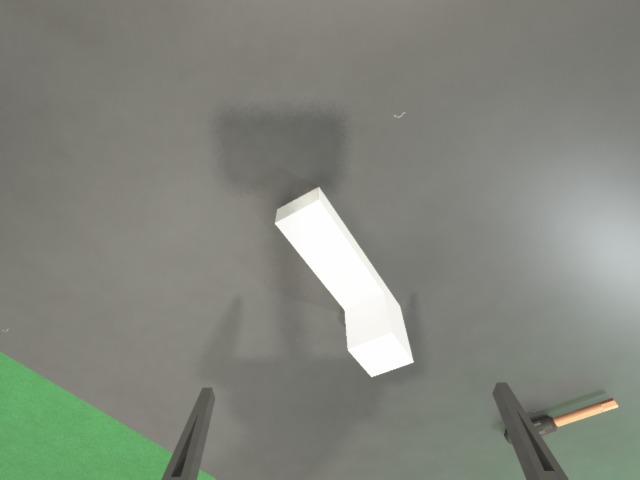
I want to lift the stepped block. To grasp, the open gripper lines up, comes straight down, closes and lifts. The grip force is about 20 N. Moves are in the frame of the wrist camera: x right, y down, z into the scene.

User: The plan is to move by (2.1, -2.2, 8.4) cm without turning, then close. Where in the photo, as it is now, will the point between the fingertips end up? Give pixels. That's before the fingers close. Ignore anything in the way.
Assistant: (377, 293)

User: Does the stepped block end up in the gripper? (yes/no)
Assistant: no

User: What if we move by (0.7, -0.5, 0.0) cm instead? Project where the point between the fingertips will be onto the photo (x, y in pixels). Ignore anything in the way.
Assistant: (372, 376)

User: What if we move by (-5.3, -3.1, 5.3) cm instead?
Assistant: (235, 283)
